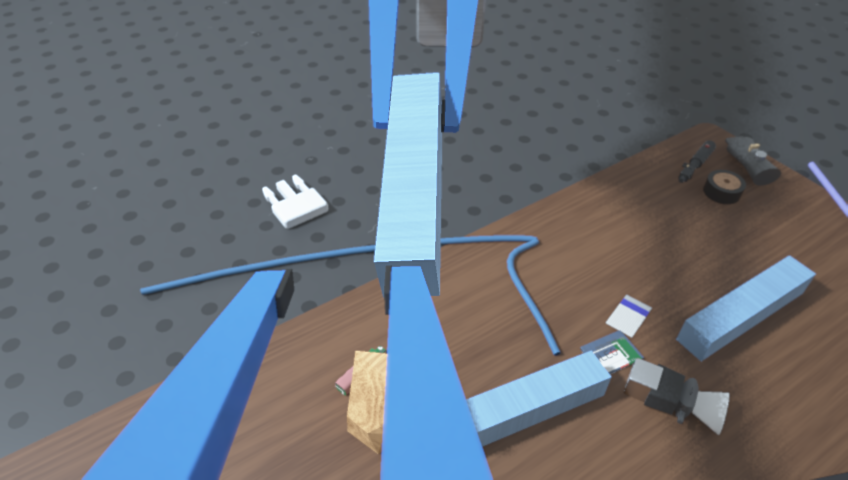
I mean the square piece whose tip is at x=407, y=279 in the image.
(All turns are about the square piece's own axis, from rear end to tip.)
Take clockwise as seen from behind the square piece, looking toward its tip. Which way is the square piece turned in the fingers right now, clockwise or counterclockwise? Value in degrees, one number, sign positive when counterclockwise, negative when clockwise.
-8

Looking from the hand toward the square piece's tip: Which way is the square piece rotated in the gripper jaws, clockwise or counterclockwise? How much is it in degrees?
8 degrees clockwise
